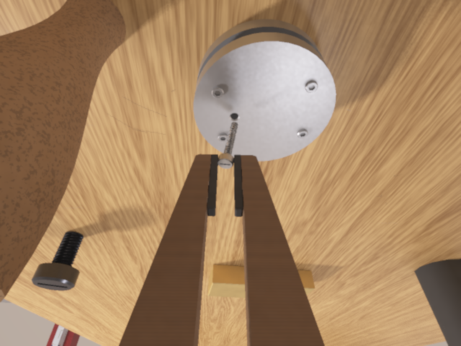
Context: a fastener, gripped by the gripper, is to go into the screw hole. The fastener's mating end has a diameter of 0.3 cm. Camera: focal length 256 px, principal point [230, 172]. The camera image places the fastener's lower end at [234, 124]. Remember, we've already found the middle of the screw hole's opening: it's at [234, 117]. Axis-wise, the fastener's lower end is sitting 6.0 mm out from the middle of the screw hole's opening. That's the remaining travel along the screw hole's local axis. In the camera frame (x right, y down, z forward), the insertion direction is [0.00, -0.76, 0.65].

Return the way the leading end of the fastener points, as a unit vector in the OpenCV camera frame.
[0.18, -0.80, 0.58]

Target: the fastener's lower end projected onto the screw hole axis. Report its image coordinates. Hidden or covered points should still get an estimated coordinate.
[234, 126]

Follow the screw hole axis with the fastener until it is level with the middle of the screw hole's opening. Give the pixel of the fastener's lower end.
[234, 114]

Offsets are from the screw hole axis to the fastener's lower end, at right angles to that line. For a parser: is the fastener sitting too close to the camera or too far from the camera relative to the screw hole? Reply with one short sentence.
It is too close to the camera.

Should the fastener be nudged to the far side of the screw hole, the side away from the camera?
Yes

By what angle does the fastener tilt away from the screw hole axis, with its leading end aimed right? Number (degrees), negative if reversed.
10.2

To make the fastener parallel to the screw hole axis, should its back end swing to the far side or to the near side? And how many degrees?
4.6 degrees to the near side
